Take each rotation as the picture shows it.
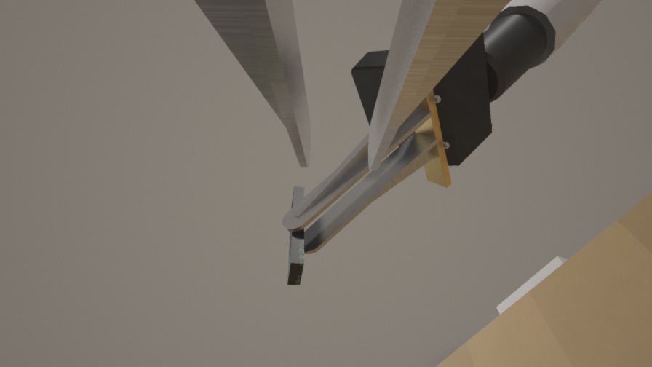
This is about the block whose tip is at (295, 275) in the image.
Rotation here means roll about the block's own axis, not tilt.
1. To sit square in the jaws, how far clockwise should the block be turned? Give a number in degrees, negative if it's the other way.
-31
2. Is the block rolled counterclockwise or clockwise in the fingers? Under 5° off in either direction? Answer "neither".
Clockwise
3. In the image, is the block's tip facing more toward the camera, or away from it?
Toward
